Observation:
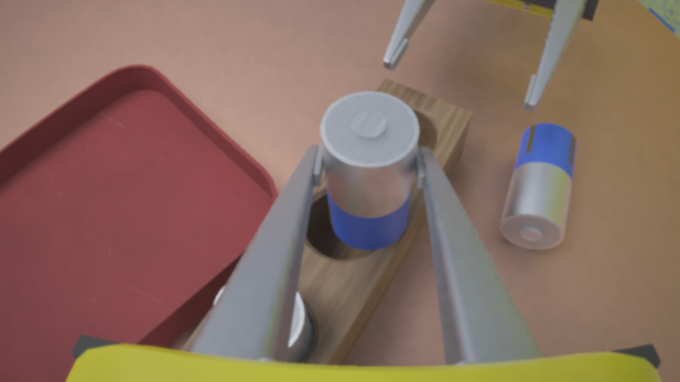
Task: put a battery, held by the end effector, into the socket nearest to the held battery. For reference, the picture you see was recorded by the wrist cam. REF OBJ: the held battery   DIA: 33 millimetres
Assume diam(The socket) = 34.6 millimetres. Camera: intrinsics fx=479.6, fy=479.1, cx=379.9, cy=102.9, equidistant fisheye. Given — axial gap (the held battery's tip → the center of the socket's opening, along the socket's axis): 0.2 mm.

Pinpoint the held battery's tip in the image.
(368, 216)

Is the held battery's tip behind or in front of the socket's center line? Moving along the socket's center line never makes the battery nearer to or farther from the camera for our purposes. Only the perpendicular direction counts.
behind

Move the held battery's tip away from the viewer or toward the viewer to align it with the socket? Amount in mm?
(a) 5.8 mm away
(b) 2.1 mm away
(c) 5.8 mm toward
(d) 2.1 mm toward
d

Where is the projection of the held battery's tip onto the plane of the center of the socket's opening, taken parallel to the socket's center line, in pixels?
(368, 216)

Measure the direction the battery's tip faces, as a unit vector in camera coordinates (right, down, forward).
[-0.03, 0.68, 0.73]

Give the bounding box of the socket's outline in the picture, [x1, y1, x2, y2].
[303, 188, 383, 257]

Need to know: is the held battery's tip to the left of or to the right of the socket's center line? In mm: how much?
10.8 mm right

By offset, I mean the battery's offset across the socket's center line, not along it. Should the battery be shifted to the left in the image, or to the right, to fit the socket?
It should be shifted to the left.

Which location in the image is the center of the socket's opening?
(343, 221)

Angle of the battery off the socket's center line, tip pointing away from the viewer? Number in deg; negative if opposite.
0

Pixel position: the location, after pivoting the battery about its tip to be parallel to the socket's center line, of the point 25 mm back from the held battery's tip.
(369, 185)
